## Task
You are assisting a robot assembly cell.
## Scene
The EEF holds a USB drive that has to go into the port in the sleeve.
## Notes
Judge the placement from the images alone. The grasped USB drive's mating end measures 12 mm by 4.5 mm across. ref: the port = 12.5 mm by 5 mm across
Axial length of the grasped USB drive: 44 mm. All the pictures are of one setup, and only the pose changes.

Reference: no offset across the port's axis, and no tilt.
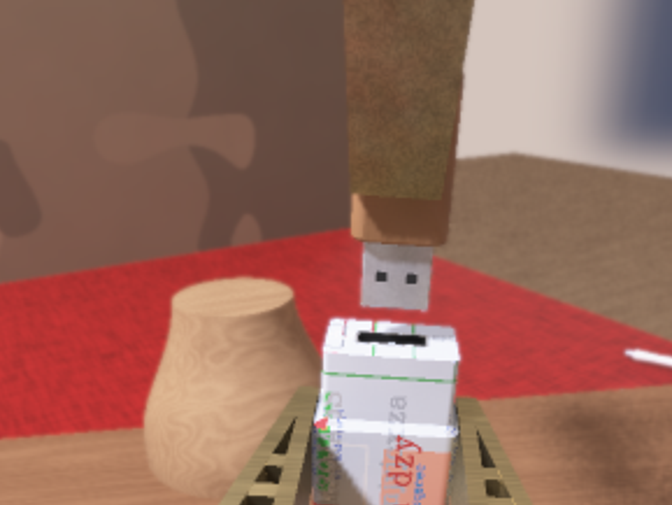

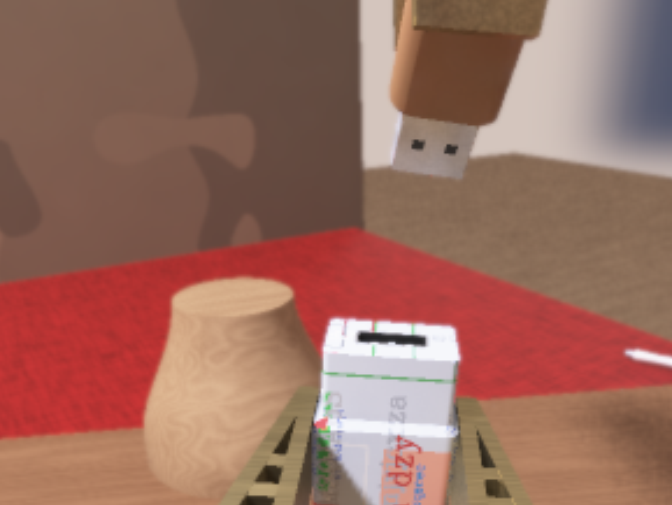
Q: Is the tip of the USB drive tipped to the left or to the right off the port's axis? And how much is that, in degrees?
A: Left, 8 deg
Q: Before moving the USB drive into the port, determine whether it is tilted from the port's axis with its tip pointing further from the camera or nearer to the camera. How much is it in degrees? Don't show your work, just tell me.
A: Further, 32 deg
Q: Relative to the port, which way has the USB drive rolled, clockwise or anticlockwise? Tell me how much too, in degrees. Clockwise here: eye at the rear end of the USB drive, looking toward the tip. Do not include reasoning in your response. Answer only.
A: Anticlockwise, 5 deg
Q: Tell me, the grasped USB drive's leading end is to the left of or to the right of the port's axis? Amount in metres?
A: Right, 0.0037 m
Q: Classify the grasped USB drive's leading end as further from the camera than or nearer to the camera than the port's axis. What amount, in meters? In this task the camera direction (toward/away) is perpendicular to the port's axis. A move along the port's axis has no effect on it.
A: Further, 0.0007 m
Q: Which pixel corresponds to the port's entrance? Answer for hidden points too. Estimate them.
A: (392, 339)
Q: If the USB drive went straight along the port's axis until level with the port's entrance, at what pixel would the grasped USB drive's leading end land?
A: (411, 339)

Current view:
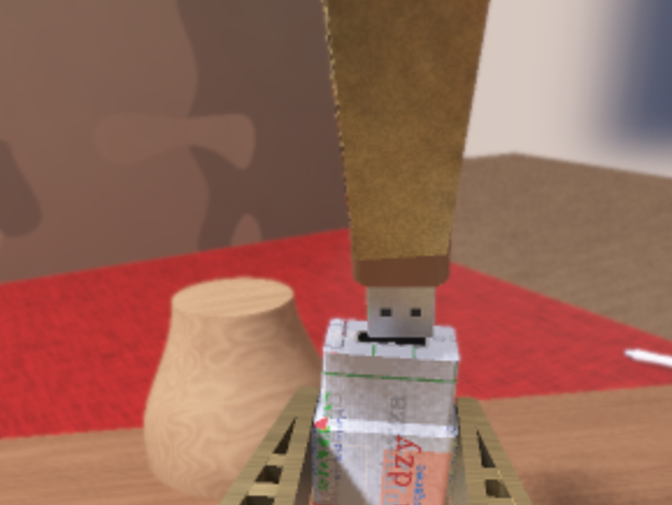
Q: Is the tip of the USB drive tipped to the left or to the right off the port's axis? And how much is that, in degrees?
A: Right, 4 deg
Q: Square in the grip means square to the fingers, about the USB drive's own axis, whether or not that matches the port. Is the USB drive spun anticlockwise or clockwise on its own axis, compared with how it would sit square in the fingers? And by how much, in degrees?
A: Clockwise, 7 deg
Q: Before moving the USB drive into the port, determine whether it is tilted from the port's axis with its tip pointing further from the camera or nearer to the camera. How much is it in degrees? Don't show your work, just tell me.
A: Further, 14 deg
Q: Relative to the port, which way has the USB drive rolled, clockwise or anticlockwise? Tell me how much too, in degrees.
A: Anticlockwise, 1 deg
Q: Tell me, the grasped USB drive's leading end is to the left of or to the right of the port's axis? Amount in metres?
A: Right, 0.0015 m
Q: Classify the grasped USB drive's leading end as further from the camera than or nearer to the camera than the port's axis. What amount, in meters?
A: Further, 0.0002 m
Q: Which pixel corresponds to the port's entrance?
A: (392, 339)
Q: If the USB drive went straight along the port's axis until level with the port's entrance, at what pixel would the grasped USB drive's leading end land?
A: (400, 339)

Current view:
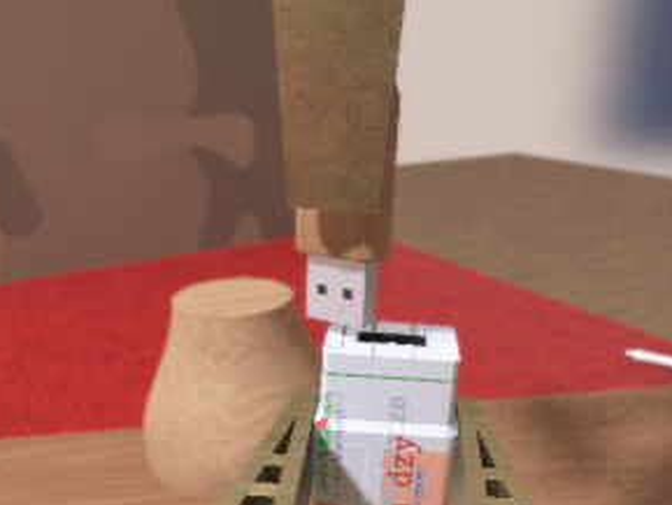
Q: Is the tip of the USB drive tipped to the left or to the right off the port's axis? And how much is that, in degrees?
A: 0 deg
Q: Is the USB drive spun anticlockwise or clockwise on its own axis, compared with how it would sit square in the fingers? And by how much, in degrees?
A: Clockwise, 27 deg
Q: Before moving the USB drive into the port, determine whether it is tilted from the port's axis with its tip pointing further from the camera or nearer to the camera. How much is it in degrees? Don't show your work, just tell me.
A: Nearer, 6 deg
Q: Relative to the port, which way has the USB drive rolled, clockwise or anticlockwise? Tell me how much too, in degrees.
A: Clockwise, 27 deg
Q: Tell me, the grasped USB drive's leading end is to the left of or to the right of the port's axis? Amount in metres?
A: Left, 0.0097 m
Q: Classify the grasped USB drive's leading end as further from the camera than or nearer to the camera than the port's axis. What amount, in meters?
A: Further, 0.0003 m
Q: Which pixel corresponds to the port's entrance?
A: (392, 339)
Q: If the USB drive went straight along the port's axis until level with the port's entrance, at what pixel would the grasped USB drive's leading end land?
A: (339, 335)

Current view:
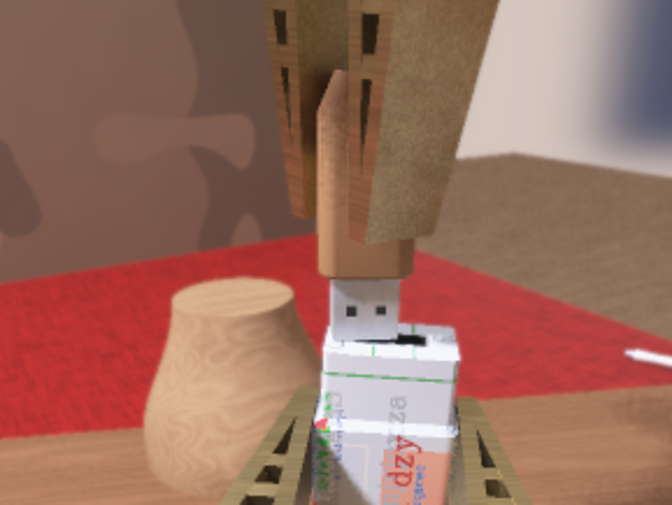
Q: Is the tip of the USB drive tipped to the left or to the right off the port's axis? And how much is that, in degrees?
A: Right, 1 deg
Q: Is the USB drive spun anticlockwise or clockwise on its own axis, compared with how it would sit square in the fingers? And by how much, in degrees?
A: Clockwise, 29 deg
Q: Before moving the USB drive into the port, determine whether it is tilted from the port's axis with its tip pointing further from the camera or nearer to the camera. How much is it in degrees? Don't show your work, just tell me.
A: Nearer, 1 deg
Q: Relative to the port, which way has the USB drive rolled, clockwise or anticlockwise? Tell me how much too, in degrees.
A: Anticlockwise, 11 deg
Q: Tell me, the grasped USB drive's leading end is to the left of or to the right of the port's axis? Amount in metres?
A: Left, 0.0053 m
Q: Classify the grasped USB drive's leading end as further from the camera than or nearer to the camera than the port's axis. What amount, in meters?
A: Nearer, 0.0003 m
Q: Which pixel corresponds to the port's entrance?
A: (392, 339)
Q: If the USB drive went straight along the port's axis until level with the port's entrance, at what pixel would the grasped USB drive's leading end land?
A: (363, 337)

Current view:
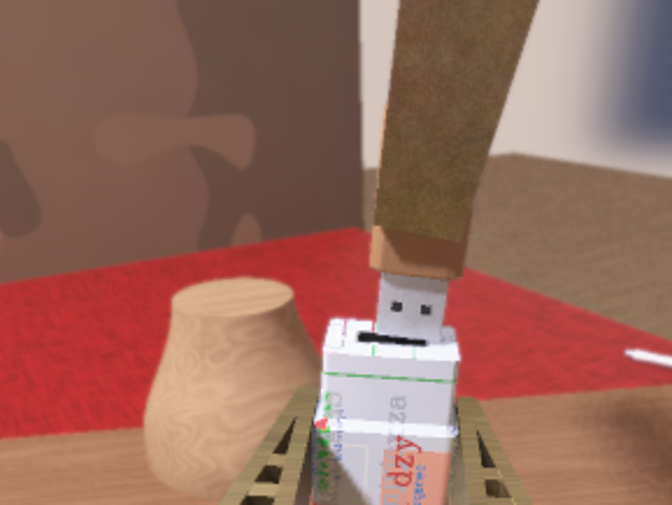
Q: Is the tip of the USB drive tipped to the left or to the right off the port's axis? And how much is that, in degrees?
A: Left, 2 deg
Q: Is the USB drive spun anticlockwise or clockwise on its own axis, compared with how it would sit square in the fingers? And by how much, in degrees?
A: Clockwise, 3 deg
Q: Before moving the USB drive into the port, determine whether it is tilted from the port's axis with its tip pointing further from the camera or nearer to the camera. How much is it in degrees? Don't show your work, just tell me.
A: Nearer, 3 deg
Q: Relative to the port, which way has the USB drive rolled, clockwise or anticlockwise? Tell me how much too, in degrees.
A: Clockwise, 3 deg
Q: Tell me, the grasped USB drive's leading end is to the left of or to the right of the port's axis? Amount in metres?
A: Right, 0.0029 m
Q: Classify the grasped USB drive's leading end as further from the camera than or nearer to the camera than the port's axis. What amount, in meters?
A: Further, 0.0002 m
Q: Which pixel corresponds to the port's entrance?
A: (392, 339)
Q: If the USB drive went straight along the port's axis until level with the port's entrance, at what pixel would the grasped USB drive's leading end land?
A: (407, 339)

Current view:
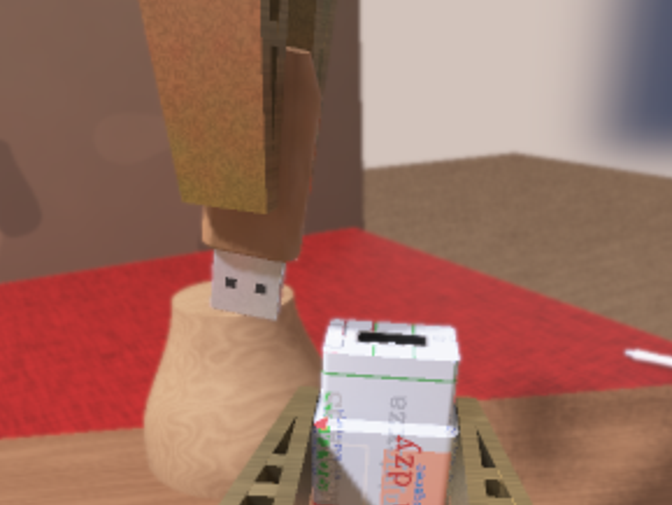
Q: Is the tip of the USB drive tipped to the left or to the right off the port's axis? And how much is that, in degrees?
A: Left, 7 deg
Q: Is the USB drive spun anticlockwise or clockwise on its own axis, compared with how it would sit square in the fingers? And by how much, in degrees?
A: Anticlockwise, 13 deg
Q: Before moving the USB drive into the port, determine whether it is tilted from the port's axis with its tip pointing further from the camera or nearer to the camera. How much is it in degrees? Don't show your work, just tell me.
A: Further, 4 deg
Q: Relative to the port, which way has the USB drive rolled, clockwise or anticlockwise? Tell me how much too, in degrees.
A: 0 deg
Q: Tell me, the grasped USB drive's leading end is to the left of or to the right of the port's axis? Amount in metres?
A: Left, 0.0269 m
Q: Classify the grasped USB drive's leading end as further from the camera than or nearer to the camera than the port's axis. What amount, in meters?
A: Further, 0.0033 m
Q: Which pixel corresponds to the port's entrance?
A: (392, 339)
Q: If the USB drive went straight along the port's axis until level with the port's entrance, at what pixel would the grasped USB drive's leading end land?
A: (246, 328)
